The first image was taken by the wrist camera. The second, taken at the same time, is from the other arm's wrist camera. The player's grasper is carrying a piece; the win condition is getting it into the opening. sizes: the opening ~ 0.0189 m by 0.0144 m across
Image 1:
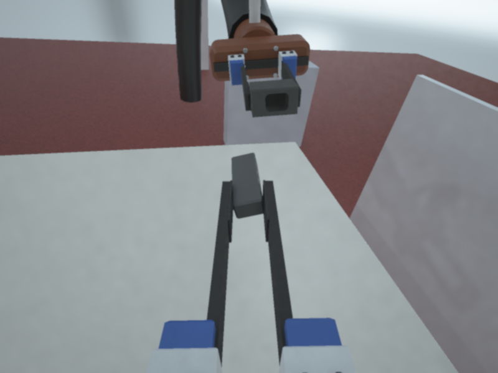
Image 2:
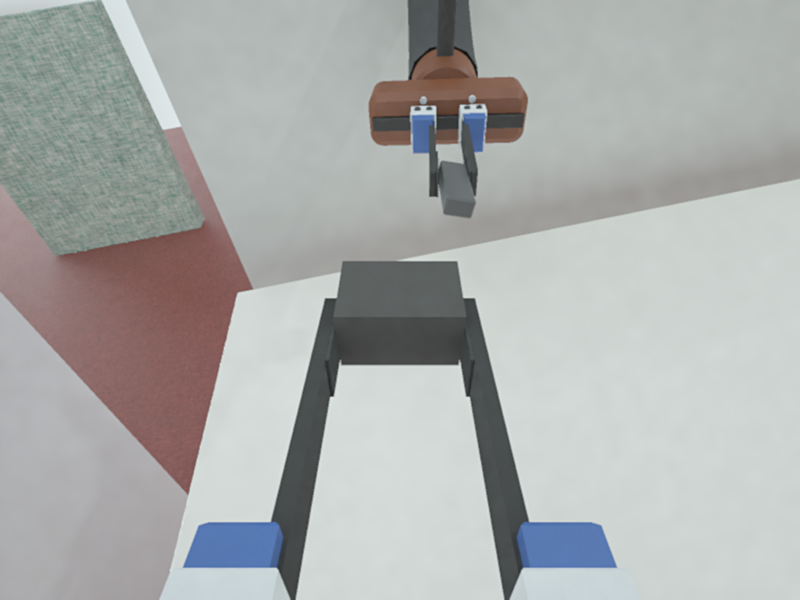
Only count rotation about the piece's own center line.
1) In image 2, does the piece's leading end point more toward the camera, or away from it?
Toward

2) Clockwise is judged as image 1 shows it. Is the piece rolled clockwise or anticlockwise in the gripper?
Anticlockwise
